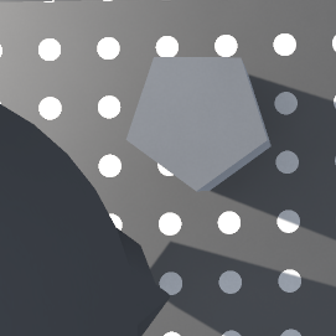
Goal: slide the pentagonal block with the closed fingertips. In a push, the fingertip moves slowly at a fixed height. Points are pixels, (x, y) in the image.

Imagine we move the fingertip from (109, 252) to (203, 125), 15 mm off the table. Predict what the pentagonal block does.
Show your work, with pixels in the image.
In the image, it goes mostly up.
The center of mass is at (203, 121).
The push's line passes through the center of mass.
Pushing up, through the center of mass, slides it with almost no turn.
Answer: It slides along with almost no turn.
